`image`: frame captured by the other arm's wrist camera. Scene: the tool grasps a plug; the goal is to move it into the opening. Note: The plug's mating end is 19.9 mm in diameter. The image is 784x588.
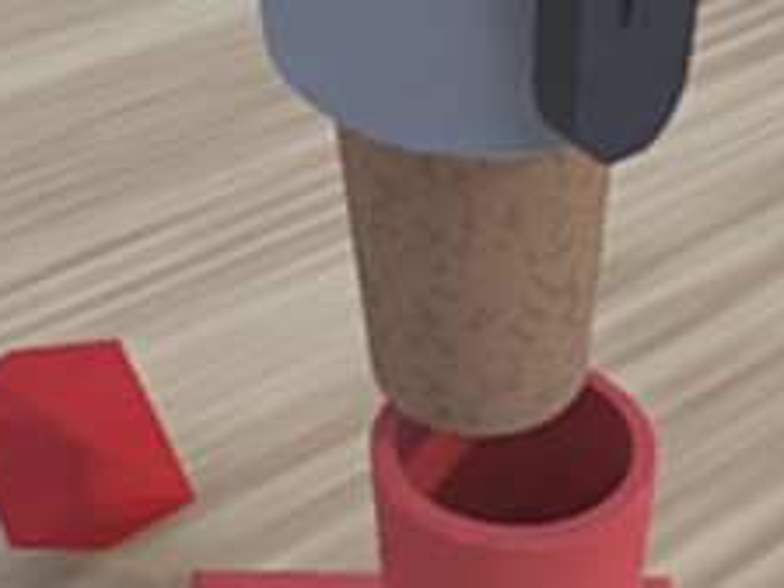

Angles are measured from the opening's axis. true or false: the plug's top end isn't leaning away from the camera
true
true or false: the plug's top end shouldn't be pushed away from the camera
false
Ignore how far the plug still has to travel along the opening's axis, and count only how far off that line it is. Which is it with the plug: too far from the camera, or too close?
Too far from the camera, 6.7 mm.
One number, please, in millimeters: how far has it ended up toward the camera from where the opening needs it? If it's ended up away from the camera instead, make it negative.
-6.7 mm
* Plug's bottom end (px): (479,357)
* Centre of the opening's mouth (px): (514,441)
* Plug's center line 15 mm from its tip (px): (477,194)
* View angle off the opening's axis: 50 deg
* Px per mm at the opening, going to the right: 11.9
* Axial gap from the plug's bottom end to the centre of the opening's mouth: 3.2 mm
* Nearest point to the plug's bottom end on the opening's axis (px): (515,410)
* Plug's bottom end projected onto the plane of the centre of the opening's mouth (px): (479,388)
